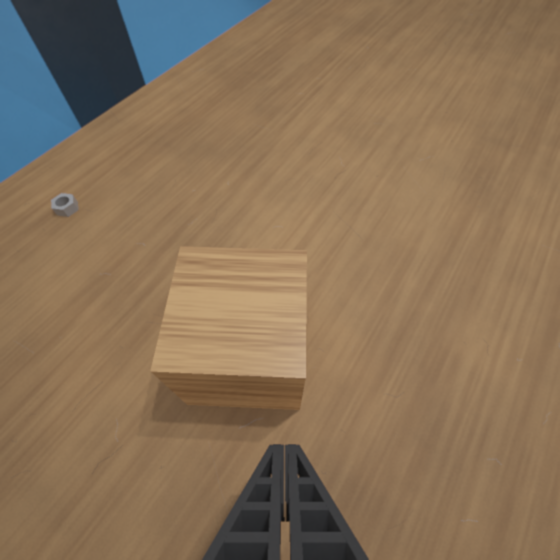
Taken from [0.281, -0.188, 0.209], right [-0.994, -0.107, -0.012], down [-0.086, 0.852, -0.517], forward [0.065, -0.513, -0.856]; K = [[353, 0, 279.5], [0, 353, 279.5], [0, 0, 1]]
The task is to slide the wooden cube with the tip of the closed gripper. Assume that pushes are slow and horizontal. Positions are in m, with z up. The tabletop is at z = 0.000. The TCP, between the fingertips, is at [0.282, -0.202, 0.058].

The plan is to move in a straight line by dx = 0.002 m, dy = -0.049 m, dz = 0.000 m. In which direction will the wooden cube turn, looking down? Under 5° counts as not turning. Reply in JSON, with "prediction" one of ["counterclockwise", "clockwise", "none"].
{"prediction": "counterclockwise"}

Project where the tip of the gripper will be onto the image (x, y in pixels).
[291, 334]

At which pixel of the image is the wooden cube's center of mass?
[243, 332]

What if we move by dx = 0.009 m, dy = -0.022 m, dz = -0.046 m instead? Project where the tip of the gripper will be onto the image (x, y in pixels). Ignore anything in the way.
[272, 413]

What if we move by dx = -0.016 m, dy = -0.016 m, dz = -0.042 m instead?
[318, 428]
